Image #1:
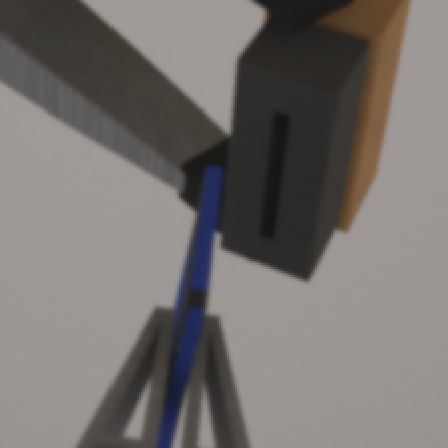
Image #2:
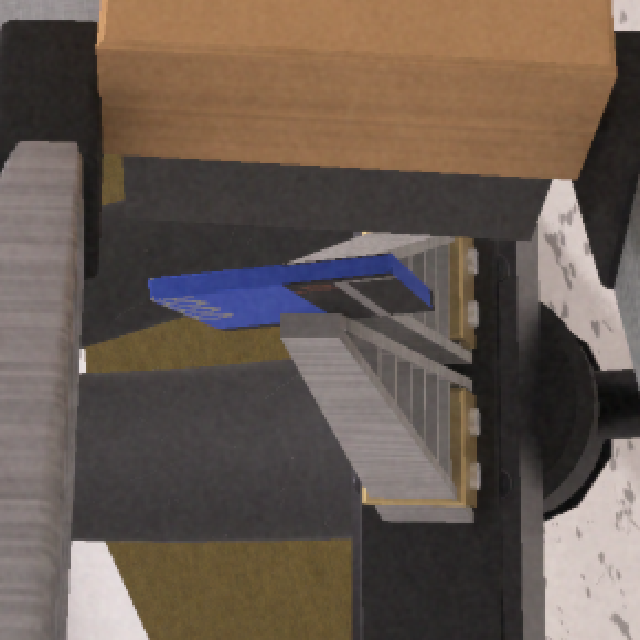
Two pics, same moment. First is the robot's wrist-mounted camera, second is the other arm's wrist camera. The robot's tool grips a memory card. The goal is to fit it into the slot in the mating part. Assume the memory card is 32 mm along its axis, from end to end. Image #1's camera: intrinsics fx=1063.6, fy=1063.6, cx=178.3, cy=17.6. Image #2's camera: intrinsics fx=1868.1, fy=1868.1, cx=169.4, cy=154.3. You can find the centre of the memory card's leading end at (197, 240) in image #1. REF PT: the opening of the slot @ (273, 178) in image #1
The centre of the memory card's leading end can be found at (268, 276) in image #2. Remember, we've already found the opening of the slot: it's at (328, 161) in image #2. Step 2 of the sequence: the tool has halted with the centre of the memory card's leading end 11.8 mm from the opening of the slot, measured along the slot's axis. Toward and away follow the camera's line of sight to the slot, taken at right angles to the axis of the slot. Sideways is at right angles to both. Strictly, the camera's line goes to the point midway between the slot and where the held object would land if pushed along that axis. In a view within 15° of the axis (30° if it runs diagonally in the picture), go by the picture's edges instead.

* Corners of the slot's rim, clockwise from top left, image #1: (273, 109), (290, 115), (273, 241), (258, 235)
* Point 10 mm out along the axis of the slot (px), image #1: (246, 223)
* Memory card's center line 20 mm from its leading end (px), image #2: (307, 300)
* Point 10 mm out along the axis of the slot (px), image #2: (321, 213)
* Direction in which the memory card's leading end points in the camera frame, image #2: [-0.26, -0.19, -0.95]
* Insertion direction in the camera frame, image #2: [0.00, -0.50, -0.86]
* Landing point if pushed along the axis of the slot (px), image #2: (274, 218)
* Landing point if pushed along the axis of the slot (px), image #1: (231, 188)
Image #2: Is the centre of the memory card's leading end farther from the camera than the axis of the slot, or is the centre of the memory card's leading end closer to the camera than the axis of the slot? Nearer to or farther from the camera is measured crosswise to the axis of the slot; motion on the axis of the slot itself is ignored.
Closer
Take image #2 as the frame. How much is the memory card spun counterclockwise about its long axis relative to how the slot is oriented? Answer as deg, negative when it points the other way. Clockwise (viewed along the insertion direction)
-5
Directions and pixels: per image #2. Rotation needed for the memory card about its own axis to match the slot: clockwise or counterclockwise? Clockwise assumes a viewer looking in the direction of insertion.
Counterclockwise
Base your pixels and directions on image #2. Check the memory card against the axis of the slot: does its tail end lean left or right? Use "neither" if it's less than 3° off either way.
Right
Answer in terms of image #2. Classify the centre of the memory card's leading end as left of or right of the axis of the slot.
Left
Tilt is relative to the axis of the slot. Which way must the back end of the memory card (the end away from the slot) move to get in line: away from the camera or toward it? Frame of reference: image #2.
Toward it
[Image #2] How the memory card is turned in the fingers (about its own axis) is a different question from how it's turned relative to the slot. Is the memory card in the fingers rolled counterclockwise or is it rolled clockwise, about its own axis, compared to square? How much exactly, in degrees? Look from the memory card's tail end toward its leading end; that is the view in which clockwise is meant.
5° clockwise
